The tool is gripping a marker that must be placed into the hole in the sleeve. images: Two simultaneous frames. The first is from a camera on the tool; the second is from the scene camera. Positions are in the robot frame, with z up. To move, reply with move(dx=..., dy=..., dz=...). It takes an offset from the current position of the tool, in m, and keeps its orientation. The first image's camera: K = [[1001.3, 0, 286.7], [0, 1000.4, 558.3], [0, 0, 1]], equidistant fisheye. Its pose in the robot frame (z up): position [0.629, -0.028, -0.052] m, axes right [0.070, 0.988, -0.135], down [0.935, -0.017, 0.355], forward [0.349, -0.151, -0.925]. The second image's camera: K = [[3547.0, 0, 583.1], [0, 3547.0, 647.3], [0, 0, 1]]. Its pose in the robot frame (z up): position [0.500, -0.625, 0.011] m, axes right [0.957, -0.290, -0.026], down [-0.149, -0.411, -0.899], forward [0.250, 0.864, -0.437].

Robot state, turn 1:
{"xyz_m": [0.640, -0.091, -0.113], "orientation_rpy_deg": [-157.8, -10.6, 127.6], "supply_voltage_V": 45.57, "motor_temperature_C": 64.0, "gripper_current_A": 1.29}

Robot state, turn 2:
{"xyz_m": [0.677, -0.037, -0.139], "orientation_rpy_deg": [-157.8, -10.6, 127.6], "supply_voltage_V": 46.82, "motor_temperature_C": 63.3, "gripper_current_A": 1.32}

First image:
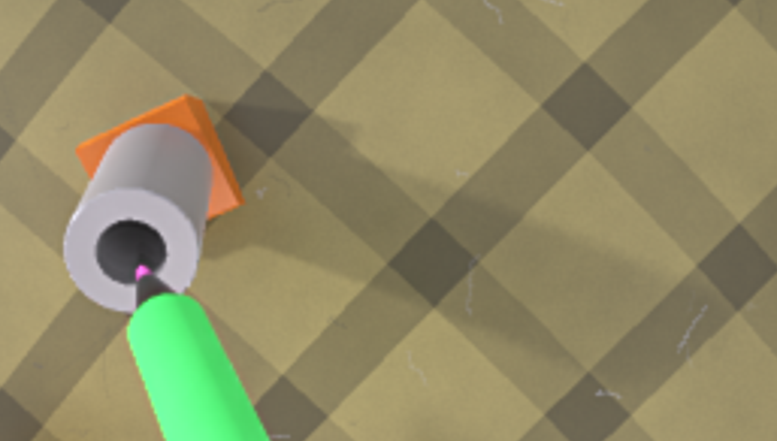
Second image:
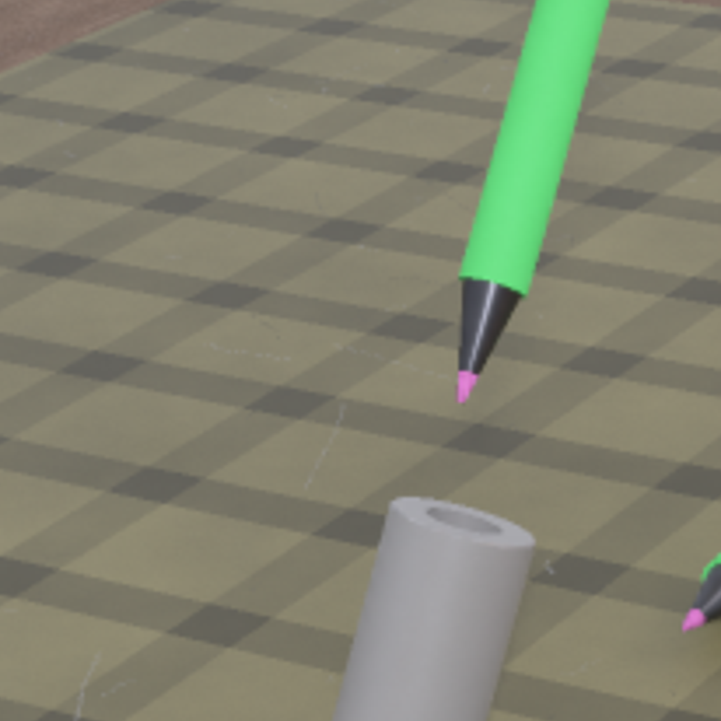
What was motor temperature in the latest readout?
63.3 C
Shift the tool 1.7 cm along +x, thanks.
move(dx=0.017, dy=0.000, dz=0.000)
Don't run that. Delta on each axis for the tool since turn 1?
[0.037, 0.054, -0.026]
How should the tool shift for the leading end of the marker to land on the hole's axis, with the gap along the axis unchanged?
move(dx=0.004, dy=-0.005, dz=-0.001)
